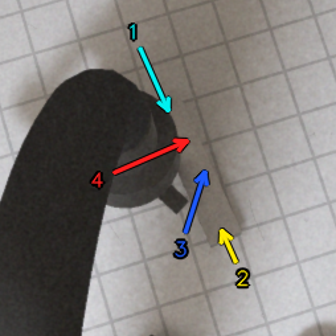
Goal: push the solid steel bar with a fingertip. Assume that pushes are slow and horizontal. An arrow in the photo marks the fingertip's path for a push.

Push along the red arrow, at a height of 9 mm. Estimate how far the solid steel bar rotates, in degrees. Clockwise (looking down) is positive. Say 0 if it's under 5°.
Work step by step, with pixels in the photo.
The push goes from (114, 172) to (186, 141).
In the photo, it goes mostly right.
The center of mass is at (193, 167).
The push's line passes above the center of mass.
Pushing right, above the center of mass, turns it clockwise.
Answer: 24
